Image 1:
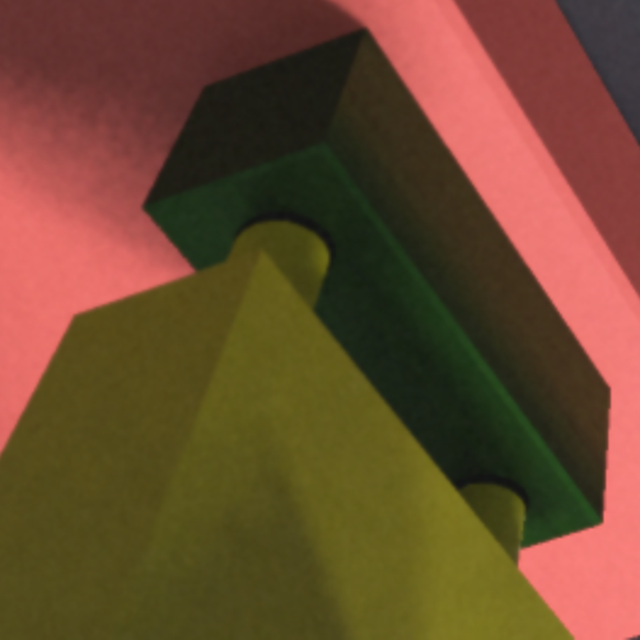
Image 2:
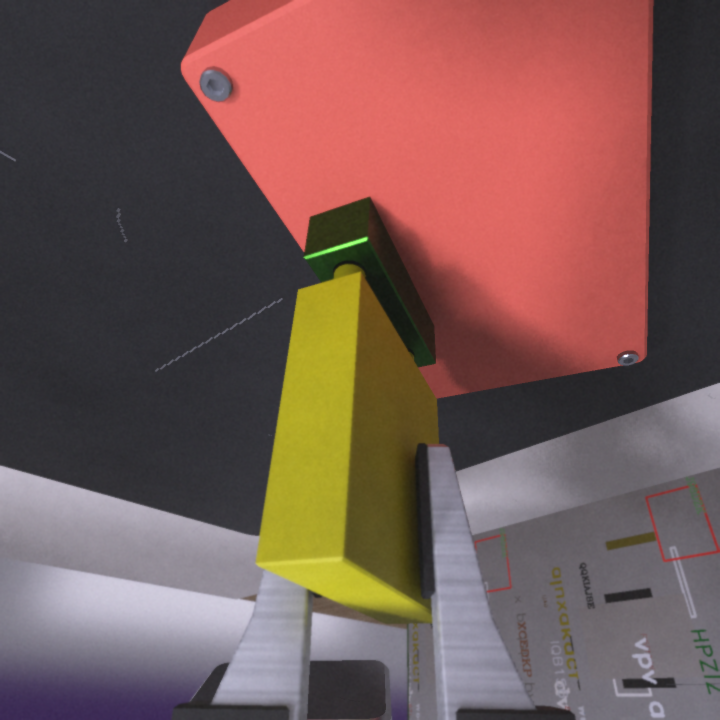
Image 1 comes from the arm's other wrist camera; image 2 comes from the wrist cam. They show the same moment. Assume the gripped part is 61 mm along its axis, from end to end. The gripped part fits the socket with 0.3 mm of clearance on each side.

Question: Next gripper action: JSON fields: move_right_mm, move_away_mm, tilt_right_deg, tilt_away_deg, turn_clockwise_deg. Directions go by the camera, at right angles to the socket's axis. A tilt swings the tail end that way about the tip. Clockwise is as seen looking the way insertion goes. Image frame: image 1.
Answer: {"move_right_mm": 0.1, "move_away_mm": 0.1, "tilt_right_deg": 0, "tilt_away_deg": 0, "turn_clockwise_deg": 0}

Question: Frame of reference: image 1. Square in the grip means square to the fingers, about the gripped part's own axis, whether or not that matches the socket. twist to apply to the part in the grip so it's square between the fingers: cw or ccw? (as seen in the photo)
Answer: cw

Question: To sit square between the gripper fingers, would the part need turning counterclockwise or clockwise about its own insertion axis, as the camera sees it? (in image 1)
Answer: Clockwise
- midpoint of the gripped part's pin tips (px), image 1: [391, 385]
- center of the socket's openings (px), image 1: [392, 384]
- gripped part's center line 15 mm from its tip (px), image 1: [343, 582]
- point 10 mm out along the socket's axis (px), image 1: [362, 509]
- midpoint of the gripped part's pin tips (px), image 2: [377, 318]
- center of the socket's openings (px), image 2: [377, 317]
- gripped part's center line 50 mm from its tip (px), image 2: [371, 531]
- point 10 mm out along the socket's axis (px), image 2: [376, 351]
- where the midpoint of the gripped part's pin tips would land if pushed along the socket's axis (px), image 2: [377, 318]
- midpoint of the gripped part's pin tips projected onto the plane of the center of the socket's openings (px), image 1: [391, 383]
